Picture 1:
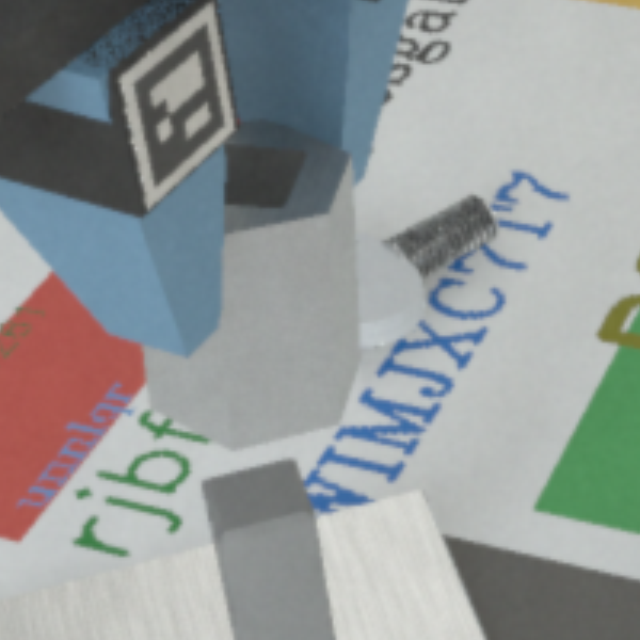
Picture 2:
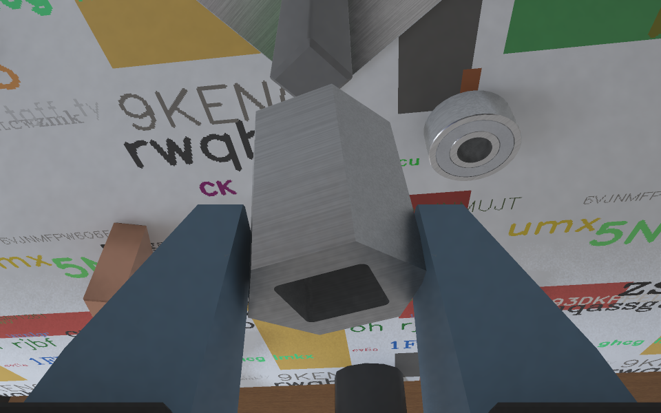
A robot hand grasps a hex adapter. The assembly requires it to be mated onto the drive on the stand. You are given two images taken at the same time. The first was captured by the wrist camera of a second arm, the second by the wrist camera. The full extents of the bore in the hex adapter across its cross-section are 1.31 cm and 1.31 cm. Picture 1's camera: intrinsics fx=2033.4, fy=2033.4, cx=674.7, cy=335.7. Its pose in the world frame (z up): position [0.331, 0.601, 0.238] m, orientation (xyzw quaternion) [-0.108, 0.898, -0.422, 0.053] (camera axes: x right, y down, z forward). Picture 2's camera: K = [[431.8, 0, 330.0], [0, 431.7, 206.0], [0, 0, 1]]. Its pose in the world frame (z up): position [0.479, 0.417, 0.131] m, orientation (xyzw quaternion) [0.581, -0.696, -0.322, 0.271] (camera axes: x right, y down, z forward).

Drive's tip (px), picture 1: (256, 494)
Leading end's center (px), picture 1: (257, 385)
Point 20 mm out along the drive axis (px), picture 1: (234, 377)
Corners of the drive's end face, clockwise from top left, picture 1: (207, 478), (288, 457), (306, 510), (223, 532)
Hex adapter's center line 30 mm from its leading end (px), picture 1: (241, 179)
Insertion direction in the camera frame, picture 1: [0.00, 0.77, 0.64]
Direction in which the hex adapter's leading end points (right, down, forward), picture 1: [-0.05, 0.81, 0.58]
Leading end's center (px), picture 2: (318, 144)
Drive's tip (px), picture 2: (311, 79)
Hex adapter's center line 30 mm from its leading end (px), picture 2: (334, 292)
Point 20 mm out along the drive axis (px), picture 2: (308, 144)
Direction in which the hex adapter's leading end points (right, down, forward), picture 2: [-0.09, -0.78, 0.62]
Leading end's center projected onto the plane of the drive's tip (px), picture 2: (320, 87)
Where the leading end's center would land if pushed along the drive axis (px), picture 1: (276, 489)
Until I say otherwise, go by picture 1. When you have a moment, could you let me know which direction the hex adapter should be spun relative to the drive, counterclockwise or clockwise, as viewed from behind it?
Counterclockwise
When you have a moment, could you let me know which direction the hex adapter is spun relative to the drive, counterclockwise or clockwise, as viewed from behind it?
Clockwise
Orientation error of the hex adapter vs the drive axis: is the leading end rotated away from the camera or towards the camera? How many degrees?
Towards, 3°
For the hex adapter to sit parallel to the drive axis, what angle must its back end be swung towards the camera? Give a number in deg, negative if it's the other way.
3
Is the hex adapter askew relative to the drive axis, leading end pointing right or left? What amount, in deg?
Left, 4°
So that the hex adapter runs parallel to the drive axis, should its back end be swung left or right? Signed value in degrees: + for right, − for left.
-4
